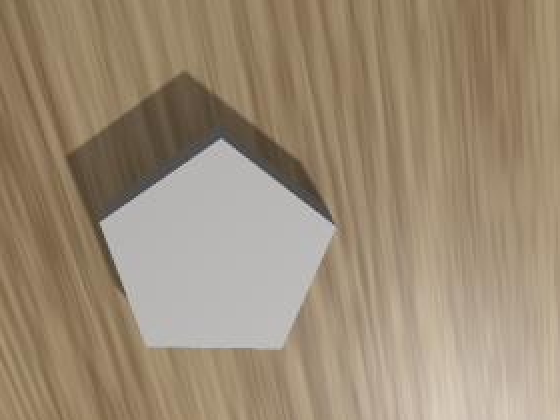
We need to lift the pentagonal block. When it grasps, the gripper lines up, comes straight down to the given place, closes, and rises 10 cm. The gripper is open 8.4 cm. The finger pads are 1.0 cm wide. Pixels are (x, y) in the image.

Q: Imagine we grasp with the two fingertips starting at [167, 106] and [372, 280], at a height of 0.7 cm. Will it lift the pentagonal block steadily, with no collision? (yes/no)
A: yes
